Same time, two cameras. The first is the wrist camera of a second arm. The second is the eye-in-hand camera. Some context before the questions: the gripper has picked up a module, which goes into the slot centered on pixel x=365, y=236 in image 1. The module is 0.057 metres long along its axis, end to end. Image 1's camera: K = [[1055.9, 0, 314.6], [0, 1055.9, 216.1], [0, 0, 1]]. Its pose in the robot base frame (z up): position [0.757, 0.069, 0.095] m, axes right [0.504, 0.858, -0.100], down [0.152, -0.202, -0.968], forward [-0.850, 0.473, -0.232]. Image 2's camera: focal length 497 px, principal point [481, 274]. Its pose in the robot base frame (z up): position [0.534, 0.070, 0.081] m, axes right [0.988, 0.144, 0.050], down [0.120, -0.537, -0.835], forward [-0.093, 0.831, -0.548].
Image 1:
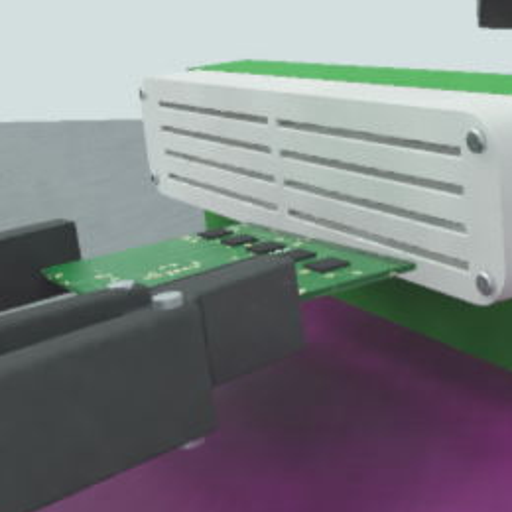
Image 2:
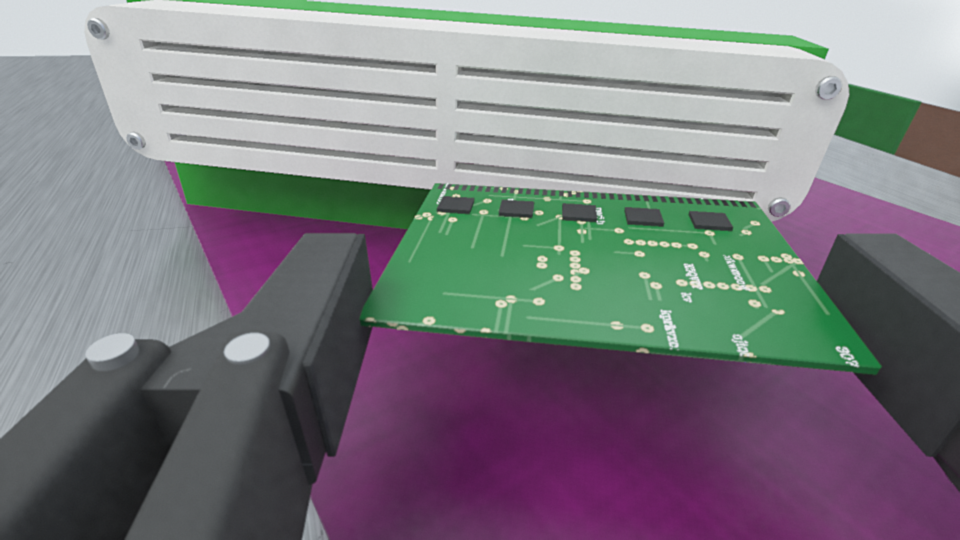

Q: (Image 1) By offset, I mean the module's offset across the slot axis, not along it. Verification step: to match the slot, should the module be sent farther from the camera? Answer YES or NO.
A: NO

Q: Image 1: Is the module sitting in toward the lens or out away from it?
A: out

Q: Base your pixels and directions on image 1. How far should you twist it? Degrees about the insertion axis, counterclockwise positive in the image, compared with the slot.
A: -2.9

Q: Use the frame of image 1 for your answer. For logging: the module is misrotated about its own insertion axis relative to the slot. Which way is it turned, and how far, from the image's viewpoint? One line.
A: counterclockwise 2.9 degrees
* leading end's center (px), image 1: [321, 242]
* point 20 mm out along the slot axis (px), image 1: [292, 255]
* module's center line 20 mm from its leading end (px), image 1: [246, 261]
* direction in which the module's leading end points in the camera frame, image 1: [0.86, -0.20, 0.47]
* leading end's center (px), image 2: [588, 194]
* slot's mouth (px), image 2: [600, 181]
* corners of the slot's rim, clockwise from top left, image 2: [460, 163], [750, 192], [747, 199], [460, 170]
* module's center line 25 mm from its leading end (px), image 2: [593, 243]
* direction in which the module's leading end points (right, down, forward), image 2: [0.14, -0.54, 0.83]
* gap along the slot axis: 10 mm
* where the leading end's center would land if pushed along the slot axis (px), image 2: [587, 179]
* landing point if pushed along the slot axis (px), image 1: [357, 233]
